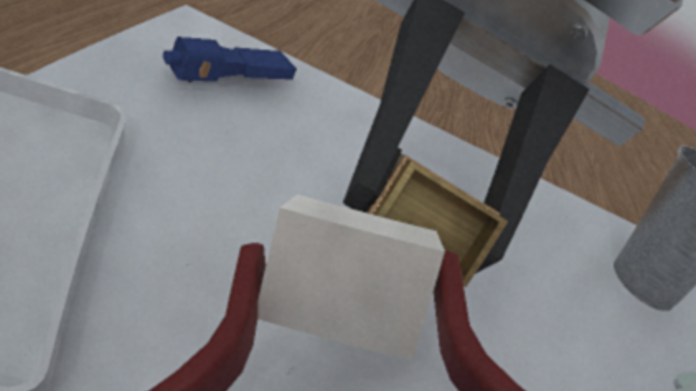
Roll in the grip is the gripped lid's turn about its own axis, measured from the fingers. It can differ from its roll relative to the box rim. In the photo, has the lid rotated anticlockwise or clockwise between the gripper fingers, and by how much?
It has rotated 12° clockwise between the fingers.
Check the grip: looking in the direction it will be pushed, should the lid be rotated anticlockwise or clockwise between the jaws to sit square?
It should be rotated anticlockwise between the jaws.
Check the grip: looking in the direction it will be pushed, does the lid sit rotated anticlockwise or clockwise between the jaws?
It sits rotated clockwise between the jaws.
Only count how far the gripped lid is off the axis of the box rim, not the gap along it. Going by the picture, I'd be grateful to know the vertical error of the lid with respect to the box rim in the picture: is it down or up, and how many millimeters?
Down, 6 mm
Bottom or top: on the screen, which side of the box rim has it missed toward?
bottom
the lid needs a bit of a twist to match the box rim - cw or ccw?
cw
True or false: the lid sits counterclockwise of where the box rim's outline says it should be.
True.
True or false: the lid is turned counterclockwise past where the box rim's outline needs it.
True
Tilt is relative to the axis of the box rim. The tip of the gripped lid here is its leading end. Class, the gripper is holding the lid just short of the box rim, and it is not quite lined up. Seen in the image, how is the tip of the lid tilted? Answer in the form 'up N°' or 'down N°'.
up 2°
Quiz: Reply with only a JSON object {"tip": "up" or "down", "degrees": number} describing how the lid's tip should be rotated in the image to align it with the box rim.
{"tip": "down", "degrees": 2}
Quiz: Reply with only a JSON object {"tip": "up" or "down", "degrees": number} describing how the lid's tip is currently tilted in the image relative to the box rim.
{"tip": "up", "degrees": 2}
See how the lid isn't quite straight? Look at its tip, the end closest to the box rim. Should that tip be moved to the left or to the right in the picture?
Left
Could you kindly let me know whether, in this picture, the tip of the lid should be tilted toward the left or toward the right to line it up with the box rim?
The tip should be tilted toward the left.
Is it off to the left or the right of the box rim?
left
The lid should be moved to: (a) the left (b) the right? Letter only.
b
